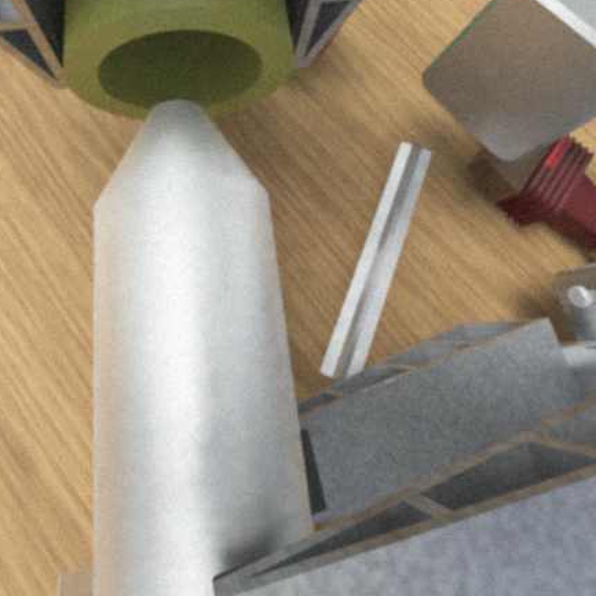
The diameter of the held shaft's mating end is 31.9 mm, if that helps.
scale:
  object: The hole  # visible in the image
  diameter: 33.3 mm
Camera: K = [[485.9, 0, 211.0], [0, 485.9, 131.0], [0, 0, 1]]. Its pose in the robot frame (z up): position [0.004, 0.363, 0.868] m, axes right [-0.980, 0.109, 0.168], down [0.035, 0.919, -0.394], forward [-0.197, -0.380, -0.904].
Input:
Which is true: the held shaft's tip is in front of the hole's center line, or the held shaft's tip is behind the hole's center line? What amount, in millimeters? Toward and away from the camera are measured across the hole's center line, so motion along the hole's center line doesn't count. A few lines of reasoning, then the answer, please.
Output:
Leading end at [176, 110], hole at [181, 76]
Gap along the axis ≈ 6.9 mm
Pushed straight in, it lands at [174, 80]
Its miss has a component of 3.6 px away from the viewer
Scale that way ≈ 2.34 px/mm
Offset = 3.6 / 2.34 = 1.5 mm
So: behind, 1.5 mm
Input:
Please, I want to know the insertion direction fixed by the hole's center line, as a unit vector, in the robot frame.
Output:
[-0.02, -1.00, 0.01]
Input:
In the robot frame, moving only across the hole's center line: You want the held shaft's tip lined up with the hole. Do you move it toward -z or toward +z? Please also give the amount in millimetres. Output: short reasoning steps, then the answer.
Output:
Move to the right ≈ 1.5 mm, along [-0.99, 0.02, 0.14]
Move away from the viewer ≈ -1.5 mm, along [-0.14, -0.01, -0.99]
z: 1.5 × 0.14 + -1.5 × -0.99 = 1.7 mm
So: +z, 1.7 mm
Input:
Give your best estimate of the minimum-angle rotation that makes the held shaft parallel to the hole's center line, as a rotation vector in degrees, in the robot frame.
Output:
[0, 0, 0]
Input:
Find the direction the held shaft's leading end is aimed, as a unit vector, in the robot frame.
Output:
[-0.02, -1.00, 0.01]
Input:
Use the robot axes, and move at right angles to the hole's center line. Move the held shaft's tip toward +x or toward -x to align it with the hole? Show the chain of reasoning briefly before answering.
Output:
Move to the right ≈ 1.5 mm, along [-0.99, 0.02, 0.14]
Move away from the viewer ≈ -1.5 mm, along [-0.14, -0.01, -0.99]
x: 1.5 × -0.99 + -1.5 × -0.14 = -1.3 mm
So: -x
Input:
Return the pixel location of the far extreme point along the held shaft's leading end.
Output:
[176, 120]
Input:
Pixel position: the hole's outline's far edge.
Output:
[182, 110]
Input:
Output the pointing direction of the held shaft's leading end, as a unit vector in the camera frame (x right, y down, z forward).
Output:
[-0.09, -0.92, 0.37]
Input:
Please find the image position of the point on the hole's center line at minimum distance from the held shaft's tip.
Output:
[183, 107]
